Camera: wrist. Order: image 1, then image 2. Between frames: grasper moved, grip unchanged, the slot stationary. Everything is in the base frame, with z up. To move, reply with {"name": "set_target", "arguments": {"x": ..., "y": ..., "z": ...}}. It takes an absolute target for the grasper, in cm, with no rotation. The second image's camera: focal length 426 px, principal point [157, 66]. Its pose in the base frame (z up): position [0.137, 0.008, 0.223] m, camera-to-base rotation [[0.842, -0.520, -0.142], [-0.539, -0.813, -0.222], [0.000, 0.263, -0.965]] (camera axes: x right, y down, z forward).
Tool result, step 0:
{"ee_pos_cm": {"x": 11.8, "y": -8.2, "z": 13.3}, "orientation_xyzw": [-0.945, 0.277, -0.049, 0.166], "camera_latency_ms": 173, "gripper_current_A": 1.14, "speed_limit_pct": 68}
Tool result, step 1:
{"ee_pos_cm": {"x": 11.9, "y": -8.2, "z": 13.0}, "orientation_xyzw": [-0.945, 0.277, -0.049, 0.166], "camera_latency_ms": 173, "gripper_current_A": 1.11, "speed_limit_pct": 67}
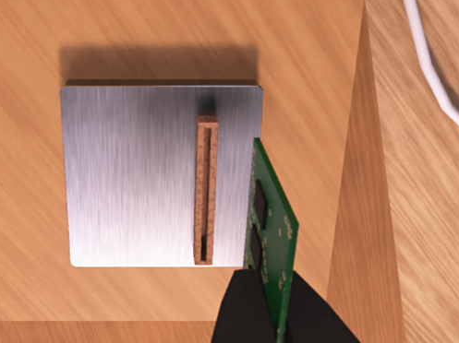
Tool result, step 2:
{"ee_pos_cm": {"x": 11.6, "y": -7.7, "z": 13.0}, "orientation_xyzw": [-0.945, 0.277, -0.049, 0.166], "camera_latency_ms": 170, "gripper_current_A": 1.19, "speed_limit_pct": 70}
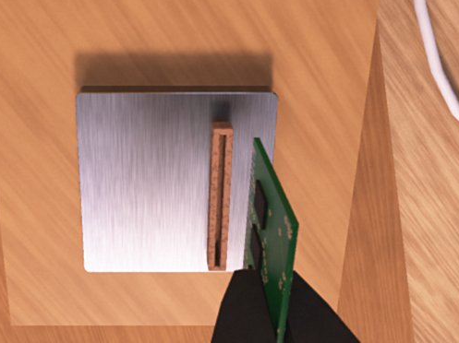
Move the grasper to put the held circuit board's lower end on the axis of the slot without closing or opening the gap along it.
{"name": "set_target", "arguments": {"x": 10.3, "y": -9.4, "z": 13.0}}
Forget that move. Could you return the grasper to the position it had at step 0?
{"name": "set_target", "arguments": {"x": 11.8, "y": -8.2, "z": 13.3}}
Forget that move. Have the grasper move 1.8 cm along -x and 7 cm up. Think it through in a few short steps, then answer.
Now at {"x": 11.6, "y": -7.7, "z": 13.0}
Move by {"x": -1.8, "y": 0.0, "z": 7.0}
x: 11.6 - 1.8 = 9.8
y: -7.7 + 0.0 = -7.7
z: 13.0 + 7.0 = 20.0
=> {"name": "set_target", "arguments": {"x": 9.8, "y": -7.7, "z": 20.0}}
